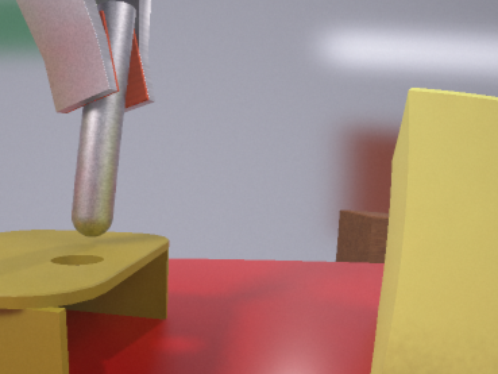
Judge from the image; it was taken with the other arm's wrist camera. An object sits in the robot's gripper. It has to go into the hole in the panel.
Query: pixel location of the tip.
(90, 236)

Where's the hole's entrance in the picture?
(77, 259)

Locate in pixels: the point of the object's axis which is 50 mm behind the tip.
(105, 96)

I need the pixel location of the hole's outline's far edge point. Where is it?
(77, 254)

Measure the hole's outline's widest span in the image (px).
53 px

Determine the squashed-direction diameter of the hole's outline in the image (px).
10 px

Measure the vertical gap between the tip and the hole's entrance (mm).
2.4 mm

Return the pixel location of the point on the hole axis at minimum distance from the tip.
(77, 251)

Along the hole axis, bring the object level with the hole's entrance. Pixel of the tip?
(90, 243)

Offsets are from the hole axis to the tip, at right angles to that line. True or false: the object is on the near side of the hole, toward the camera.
False

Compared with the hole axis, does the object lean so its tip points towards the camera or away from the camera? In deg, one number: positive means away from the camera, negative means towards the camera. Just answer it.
-5

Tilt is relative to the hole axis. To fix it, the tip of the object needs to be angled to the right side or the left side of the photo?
It needs to be angled to the right side.

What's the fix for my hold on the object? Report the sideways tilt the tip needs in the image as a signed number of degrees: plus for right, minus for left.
6°
